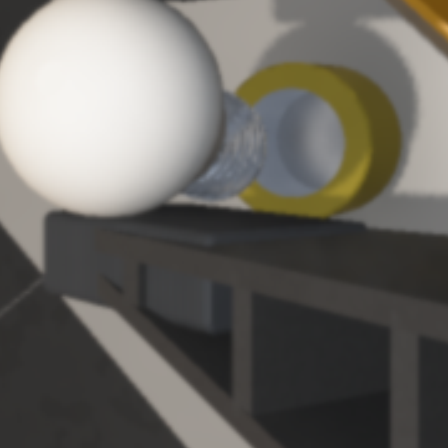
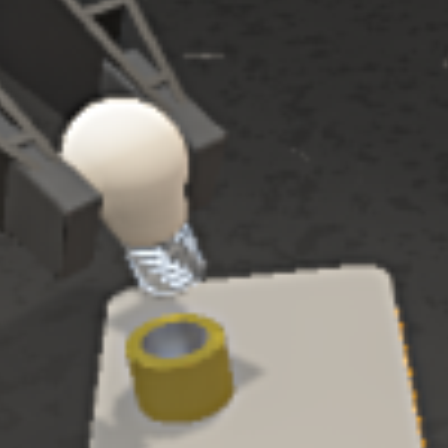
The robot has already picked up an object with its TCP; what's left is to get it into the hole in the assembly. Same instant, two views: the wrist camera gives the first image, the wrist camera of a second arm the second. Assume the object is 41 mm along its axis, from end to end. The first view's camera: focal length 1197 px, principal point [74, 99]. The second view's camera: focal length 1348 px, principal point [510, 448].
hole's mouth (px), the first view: [291, 142]
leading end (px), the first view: [216, 147]
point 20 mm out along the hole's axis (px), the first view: [233, 147]
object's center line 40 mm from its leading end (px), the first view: [56, 80]
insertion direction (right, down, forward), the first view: [0.50, 0.00, 0.86]
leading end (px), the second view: [173, 277]
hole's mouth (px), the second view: [174, 339]
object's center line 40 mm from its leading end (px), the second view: [105, 114]
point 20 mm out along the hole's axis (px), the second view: [158, 259]
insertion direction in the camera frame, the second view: [0.02, 0.79, 0.61]
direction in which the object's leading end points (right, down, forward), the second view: [0.14, 0.68, 0.72]
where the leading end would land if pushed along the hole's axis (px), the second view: [187, 344]
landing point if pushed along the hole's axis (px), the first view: [265, 143]
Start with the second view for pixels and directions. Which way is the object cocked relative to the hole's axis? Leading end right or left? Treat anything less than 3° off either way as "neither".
right
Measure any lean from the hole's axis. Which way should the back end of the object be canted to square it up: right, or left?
It should be canted right.
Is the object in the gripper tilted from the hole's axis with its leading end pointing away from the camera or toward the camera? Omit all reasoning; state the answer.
away
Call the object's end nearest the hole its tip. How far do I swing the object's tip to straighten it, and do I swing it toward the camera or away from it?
6.2°, toward the camera
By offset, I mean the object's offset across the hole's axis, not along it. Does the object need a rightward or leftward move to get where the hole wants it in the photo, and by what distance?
Leftward, 2.3 mm
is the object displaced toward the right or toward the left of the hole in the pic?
toward the right
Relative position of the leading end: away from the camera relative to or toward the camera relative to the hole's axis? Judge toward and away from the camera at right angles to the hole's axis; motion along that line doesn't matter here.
toward
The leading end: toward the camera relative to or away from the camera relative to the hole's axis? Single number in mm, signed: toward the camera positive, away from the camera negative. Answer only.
2.9
